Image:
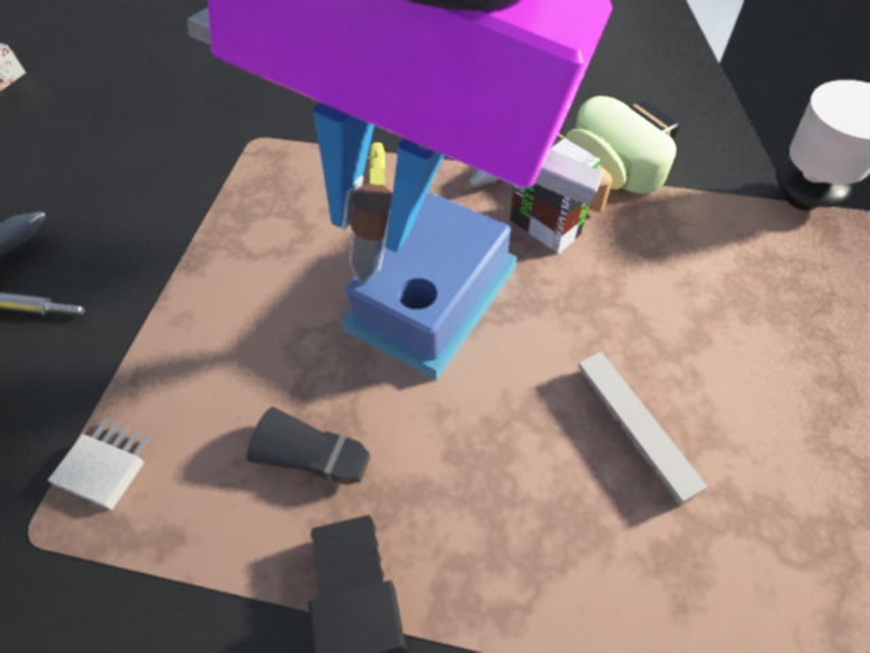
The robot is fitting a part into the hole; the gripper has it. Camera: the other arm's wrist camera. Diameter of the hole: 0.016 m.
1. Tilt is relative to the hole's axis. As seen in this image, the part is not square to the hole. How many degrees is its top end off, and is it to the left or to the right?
12 degrees, to the right
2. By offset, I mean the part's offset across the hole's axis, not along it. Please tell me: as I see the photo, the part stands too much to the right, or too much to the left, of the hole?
Too much to the left
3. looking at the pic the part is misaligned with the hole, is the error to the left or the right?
to the left
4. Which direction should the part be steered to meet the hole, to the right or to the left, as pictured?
It should be steered to the right.
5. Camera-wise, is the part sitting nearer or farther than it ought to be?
farther
